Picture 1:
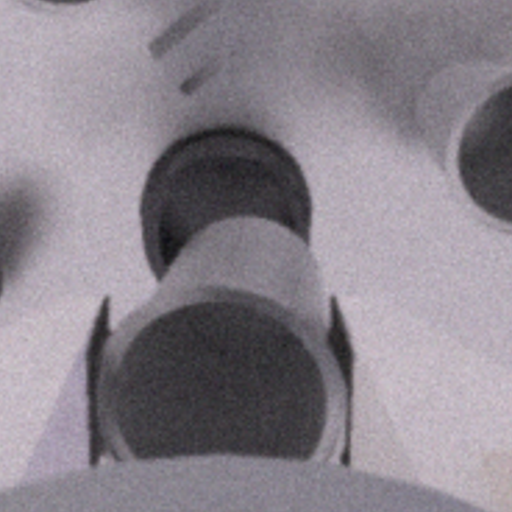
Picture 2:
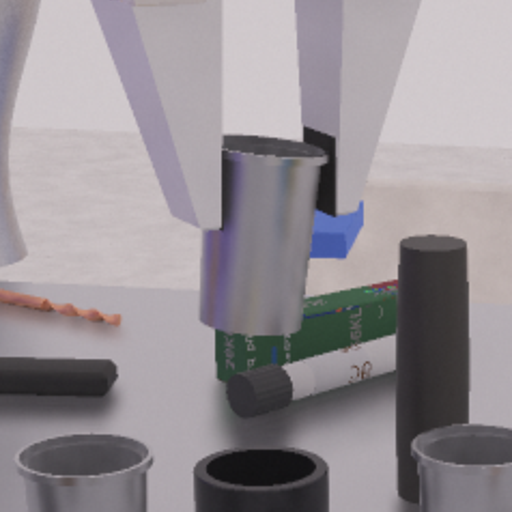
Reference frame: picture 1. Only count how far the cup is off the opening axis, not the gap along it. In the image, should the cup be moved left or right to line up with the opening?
Left
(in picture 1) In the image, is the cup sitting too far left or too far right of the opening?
Right
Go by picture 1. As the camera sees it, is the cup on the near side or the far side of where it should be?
the near side
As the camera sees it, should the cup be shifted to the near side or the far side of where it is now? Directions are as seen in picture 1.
the far side
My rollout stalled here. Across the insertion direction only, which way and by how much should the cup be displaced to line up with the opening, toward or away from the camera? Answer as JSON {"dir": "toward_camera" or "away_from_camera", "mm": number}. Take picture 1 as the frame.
{"dir": "away_from_camera", "mm": 2}
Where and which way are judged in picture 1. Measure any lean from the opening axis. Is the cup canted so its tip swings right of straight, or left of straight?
Right
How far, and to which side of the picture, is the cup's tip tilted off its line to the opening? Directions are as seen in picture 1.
6° to the right
